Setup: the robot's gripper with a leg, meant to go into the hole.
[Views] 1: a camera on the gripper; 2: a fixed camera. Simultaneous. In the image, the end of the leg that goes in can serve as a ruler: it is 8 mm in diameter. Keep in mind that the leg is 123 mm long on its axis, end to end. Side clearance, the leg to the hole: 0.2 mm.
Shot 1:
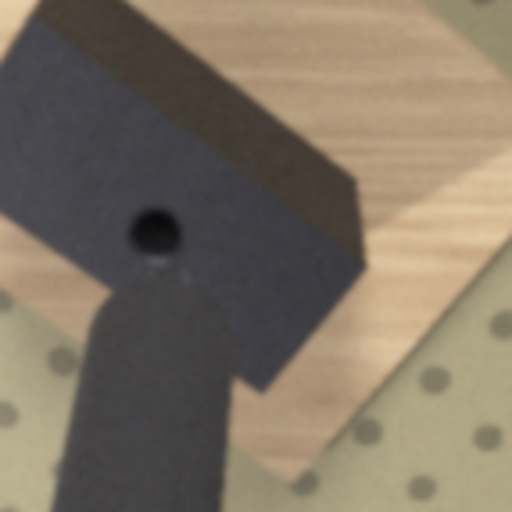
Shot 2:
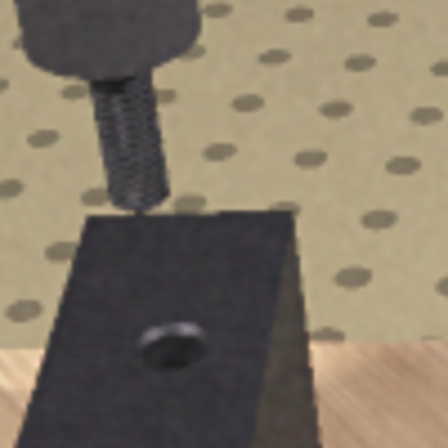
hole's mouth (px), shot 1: (157, 236)
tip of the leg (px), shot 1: (170, 287)
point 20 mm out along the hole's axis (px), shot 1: (149, 280)
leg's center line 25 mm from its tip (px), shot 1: (160, 353)
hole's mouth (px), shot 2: (172, 346)
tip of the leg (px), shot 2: (140, 197)
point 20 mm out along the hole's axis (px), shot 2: (151, 221)
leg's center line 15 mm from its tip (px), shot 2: (123, 95)
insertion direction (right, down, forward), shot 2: [0.08, 0.79, 0.60]
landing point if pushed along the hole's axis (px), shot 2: (163, 333)
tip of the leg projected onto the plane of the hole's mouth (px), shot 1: (177, 239)
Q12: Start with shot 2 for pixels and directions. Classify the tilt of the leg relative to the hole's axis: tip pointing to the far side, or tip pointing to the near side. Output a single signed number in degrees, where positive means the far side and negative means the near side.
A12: 0.0
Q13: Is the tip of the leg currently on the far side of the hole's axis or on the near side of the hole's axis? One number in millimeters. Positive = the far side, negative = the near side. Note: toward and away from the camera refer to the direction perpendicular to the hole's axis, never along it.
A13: 3
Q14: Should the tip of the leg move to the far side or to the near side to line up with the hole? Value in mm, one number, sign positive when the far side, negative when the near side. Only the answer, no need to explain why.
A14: -3
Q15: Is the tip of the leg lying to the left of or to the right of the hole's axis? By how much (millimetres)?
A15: left, 1 mm
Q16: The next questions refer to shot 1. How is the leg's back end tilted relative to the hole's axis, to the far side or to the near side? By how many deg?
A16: 0.0°
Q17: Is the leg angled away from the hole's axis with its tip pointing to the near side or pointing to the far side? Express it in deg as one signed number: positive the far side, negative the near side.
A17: 0.0
